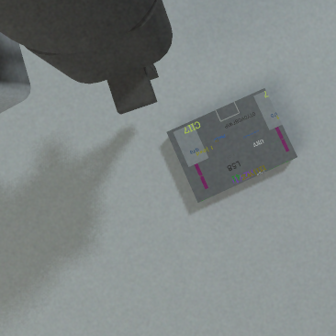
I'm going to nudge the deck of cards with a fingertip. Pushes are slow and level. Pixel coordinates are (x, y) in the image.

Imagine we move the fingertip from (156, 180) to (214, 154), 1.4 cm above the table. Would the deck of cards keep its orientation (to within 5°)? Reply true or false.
true
